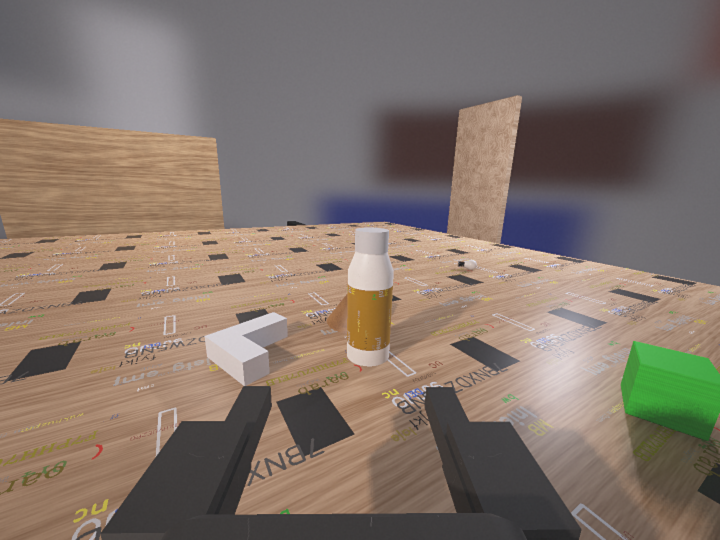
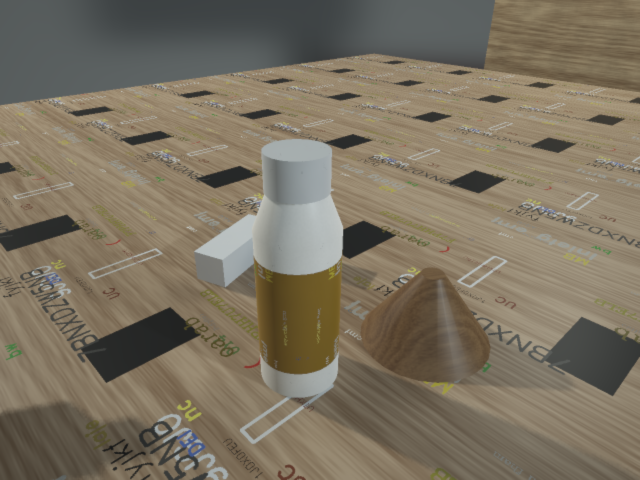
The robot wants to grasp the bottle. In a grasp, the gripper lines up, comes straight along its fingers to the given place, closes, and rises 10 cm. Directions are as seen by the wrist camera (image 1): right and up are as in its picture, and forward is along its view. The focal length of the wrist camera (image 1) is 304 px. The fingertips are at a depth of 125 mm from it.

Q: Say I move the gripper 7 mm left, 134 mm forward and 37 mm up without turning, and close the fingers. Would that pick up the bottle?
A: No.

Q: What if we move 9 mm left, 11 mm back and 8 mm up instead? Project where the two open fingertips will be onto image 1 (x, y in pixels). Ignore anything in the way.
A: (238, 384) and (406, 385)
